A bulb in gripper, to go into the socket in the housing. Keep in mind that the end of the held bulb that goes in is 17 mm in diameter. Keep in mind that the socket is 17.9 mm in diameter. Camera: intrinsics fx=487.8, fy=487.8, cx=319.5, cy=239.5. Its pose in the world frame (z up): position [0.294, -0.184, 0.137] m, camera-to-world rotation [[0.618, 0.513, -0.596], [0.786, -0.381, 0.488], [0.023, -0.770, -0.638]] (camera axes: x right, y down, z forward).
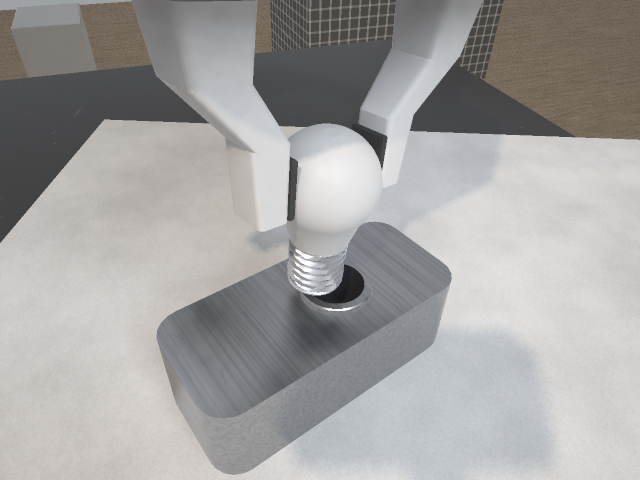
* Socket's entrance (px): [335, 282]
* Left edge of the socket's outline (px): [306, 281]
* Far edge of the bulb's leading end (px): [315, 257]
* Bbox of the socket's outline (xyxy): [306, 262, 364, 303]
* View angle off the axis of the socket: 45.5°
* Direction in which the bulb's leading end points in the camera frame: [-0.09, 0.73, 0.68]
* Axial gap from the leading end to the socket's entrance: 3.6 mm
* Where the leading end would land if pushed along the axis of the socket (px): [314, 284]
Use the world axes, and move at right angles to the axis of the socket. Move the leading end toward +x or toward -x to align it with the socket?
+x
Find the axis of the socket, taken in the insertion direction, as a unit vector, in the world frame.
[0.00, 0.00, -1.00]
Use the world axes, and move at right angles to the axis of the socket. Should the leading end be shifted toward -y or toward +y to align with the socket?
+y
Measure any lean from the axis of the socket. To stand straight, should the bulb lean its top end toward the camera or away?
away
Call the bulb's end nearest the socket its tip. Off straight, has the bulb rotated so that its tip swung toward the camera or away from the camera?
Away from the camera
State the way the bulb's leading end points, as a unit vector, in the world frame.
[-0.09, -0.02, -1.00]
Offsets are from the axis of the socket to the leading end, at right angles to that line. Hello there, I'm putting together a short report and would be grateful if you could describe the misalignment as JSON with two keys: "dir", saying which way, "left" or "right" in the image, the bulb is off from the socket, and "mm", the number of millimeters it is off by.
{"dir": "left", "mm": 6.5}
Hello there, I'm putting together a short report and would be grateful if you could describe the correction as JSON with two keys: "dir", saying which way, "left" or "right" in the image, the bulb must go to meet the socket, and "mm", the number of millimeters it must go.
{"dir": "right", "mm": 6.5}
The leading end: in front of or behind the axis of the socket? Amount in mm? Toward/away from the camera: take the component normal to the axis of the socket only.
In front, 1.3 mm
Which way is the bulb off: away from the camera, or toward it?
toward
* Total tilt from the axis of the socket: 5.2°
